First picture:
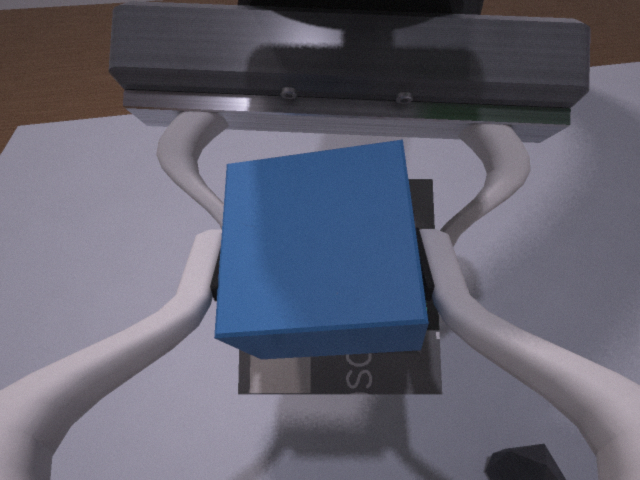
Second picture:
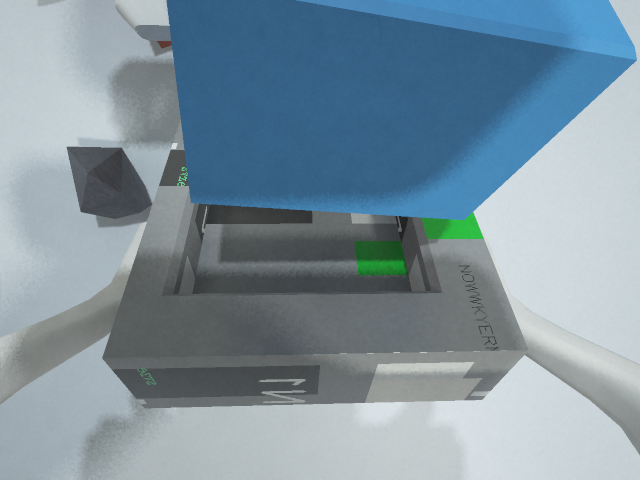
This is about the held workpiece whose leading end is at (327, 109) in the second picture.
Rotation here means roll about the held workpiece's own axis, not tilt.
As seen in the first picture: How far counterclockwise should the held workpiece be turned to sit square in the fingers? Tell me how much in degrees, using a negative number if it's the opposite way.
-2
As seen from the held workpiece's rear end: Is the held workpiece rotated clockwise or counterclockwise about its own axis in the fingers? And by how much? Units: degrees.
2° counterclockwise
